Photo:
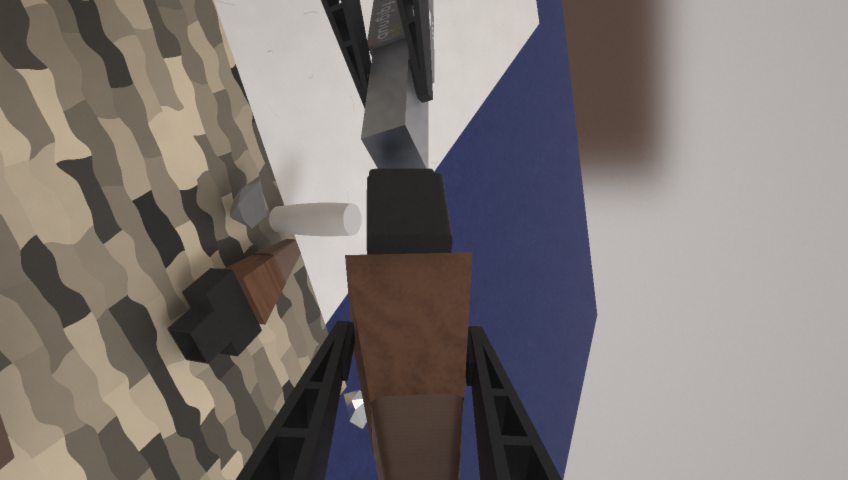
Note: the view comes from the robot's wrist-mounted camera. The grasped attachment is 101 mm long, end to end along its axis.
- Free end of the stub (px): [395, 156]
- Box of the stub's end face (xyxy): [360, 124, 428, 184]
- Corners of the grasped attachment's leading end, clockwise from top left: [368, 168], [434, 167], [430, 228], [370, 229]
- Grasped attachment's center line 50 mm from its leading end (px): [409, 332]
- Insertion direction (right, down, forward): [0.01, -0.74, 0.67]
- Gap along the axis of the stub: 12 mm
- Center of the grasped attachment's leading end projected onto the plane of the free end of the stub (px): [402, 173]
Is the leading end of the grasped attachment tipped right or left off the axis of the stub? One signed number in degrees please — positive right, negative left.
-4
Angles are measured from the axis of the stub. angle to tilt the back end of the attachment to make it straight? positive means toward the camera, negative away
-4°
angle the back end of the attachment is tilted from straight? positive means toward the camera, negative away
+4°
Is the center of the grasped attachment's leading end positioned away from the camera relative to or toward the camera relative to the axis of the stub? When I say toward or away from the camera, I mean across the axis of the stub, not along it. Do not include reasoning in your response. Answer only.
Away
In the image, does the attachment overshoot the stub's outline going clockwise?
Yes.
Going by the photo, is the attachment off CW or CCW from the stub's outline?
It's off 23° CW.
